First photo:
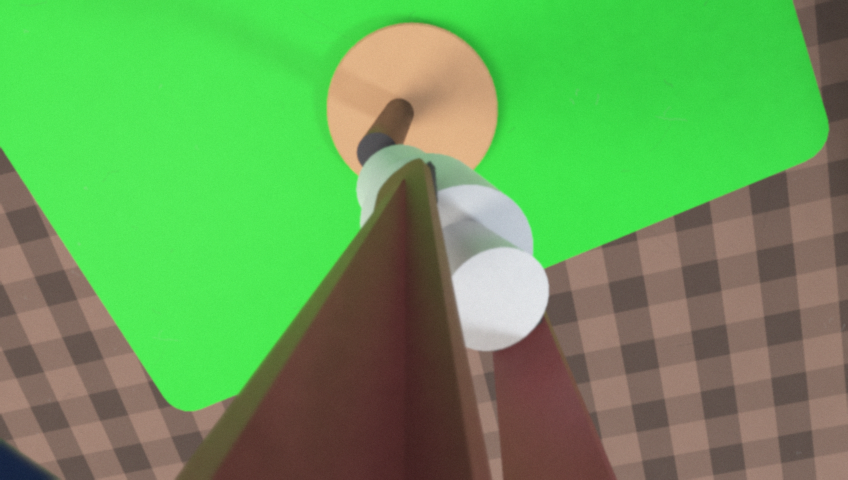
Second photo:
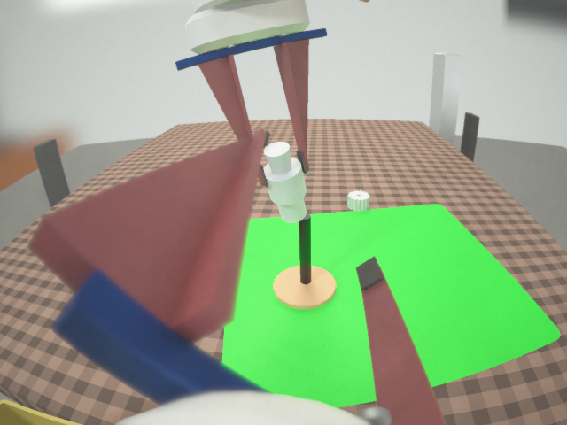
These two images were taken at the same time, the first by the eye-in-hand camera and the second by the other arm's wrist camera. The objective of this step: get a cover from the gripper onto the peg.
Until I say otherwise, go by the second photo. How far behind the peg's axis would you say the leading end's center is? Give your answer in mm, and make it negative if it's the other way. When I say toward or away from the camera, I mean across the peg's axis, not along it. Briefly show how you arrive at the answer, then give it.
The second photo: leading end at (293, 213), peg at (304, 216)
The first photo: leading end at (398, 186), peg at (377, 153)
Let g be the gap along the axis, d the offset away from the second photo's camera, and s the offset to the right in the second photo
s ≈ -9.0 mm
In the second photo it looks 2.2 mm out along the axis: 0.88 g + 0.48 d + 0.01 s = 2.2
In the first photo it looks 8.6 mm across the axis (right is positive): -0.67 d - 0.75 s = 8.6
Solving: g = 4.1 mm, d = -2.8 mm
So: -2.8

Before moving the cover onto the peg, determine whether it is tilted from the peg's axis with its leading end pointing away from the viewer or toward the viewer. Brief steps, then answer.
If it were straight, the cover would be seen about 62° from end-on
It's seen about 46° from end-on
Its back end leans 62 - 46 = 16° toward the viewer, so its leading end points away from the viewer
So: Away

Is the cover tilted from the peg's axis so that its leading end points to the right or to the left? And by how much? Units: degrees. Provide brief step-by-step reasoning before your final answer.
Leading end at (293, 213)
50 mm back along its center line: (281, 166)
If it were straight, that would be at (291, 156)
The difference has a component of 10.1 px to the left
At about 1.33 px/mm, that's 10.1 / 1.33 = 7.6 mm
Its back end leans asin(7.6 / 50) = 9° that way, so its leading end points to the right
So: 9° right
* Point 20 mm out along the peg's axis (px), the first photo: (367, 170)
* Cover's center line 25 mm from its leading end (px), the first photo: (426, 219)
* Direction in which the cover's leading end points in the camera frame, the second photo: [0.18, 0.71, 0.68]
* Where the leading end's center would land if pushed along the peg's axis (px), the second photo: (293, 218)
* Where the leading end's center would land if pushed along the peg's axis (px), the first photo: (400, 182)

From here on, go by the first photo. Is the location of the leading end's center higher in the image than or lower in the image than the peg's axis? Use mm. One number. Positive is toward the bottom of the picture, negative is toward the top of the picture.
7.6

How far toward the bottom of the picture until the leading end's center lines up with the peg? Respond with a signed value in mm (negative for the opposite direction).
-7.6
